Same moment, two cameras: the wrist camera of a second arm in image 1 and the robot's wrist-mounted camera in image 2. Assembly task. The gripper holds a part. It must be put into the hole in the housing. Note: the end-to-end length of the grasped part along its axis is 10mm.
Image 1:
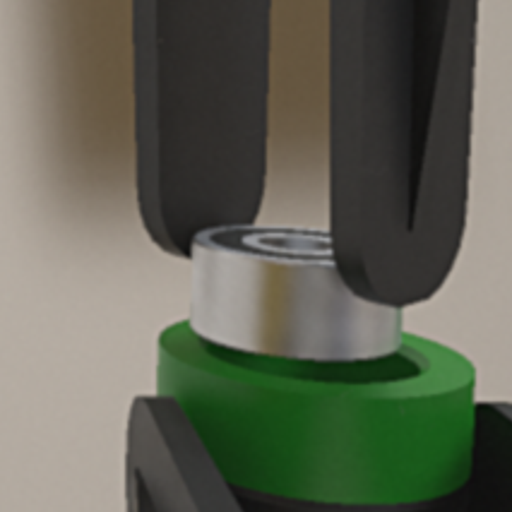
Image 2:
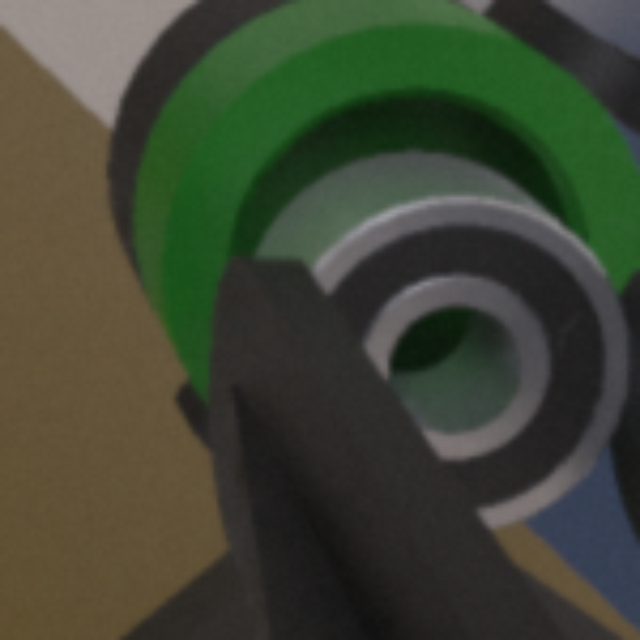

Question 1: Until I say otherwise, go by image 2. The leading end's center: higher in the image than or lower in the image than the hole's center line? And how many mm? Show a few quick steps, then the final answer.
Leading end at (407, 313), hole at (408, 264)
Gap along the axis ≈ 2.6 mm
Pushed straight in, it lands at (396, 300)
Its miss has a component of 36.0 px down in the image
Scale that way ≈ 13.62 px/mm
Offset = 36.0 / 13.62 = 2.6 mm
=> Lower, 2.6 mm

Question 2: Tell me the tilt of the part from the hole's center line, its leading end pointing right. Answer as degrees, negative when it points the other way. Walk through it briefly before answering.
Leading end at (407, 313)
10 mm back along its center line: (454, 369)
If it were straight, that would be at (454, 369)
The difference has a component of 0.0 px left
At about 15.33 px/mm, that's 0.0 / 15.33 = 0.0 mm
Its tail end leans asin(0.0 / 10) = 0° that way
=> 0
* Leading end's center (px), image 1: (292, 330)
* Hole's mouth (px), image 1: (311, 350)
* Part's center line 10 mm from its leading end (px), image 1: (297, 244)
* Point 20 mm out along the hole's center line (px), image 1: (319, 179)
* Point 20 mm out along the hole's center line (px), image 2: (507, 375)
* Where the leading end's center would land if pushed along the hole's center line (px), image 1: (291, 352)

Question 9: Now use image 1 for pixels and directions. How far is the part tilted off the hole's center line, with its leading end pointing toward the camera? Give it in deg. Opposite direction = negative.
0
